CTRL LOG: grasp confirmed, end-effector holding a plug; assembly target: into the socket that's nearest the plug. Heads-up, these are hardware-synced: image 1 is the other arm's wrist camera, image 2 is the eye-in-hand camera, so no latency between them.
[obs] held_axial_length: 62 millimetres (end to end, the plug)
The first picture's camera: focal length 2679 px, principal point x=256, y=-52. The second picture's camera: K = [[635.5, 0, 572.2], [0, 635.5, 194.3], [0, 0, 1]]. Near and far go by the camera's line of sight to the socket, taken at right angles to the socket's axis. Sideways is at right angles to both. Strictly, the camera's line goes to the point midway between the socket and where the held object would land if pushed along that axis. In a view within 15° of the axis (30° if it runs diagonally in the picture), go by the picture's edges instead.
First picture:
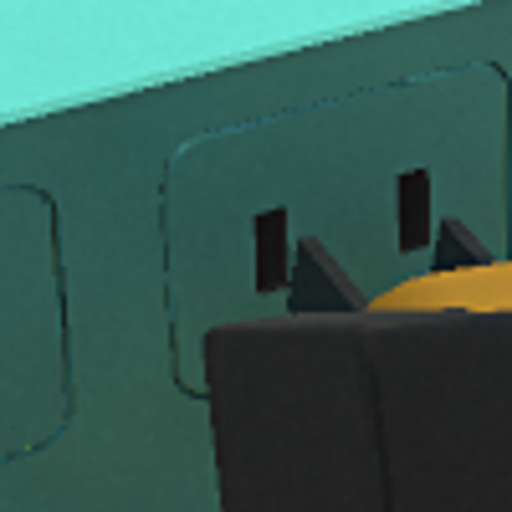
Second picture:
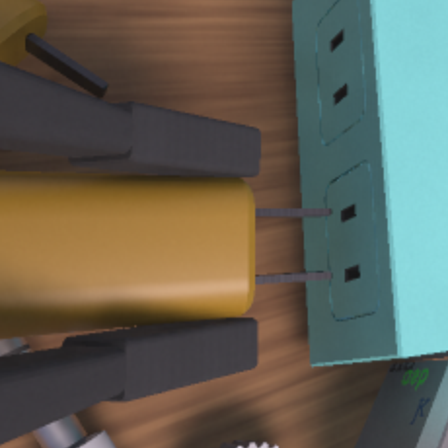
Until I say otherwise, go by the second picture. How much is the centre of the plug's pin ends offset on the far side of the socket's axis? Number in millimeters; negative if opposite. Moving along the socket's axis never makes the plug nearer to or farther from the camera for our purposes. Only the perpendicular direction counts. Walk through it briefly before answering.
The second picture: tip at x=327, y=243, socket at x=350, y=243
The first picture: tip at x=370, y=258, socket at x=343, y=231
Let g be the gap along the axis, d the offset away from the second picture's camera, and s the offset downward in the second picture
s ≈ 0.0 mm
In the second picture it looks 4.4 mm out along the axis: 0.92 g + 0.38 d = 4.4
In the first picture it looks 0.1 mm across the axis (right is positive): -0.68 d + 0.73 s = 0.1
Solving: g = 4.8 mm, d = -0.1 mm
Final answer: -0.1
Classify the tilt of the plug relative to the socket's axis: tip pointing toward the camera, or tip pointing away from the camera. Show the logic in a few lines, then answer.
If it were straight, the plug would be seen about 69° from end-on
It's seen about 72° from end-on
Its tail end leans 72 - 69 = 3° away from the camera, so its tip points toward the camera
Final answer: toward
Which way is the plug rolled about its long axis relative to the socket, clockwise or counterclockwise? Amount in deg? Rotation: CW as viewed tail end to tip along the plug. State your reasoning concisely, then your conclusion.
Across its tip, its midline runs from x=327, y=208 to x=327, y=278
Matched to the socket, that would run from x=325, y=209 to x=329, y=278
So it's rolled about 10° clockwise
Final answer: clockwise, 10 degrees
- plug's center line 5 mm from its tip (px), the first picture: x=399, y=293
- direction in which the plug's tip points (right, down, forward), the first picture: [-0.42, -0.45, 0.79]
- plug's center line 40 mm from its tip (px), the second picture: x=79, y=251
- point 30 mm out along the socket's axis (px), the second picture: x=185, y=246
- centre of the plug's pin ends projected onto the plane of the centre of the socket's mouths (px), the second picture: x=350, y=243
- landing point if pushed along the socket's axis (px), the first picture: x=343, y=229
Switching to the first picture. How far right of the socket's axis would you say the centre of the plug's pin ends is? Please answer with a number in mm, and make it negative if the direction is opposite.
0.1
